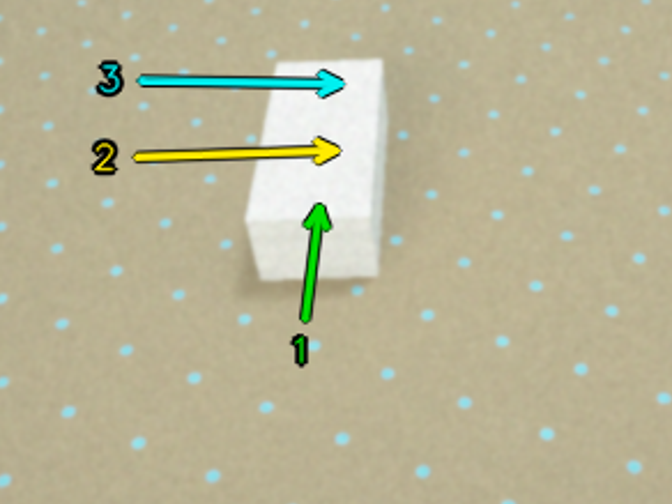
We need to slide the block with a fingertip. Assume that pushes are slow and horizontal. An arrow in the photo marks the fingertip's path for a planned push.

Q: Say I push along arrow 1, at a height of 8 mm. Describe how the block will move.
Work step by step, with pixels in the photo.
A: The push goes from (305, 318) to (319, 207).
In the photo, it goes mostly up.
The center of mass is at (324, 163).
The push's line passes through the center of mass.
Pushing up, through the center of mass, slides it with almost no turn.
Answer: It slides along with almost no turn.
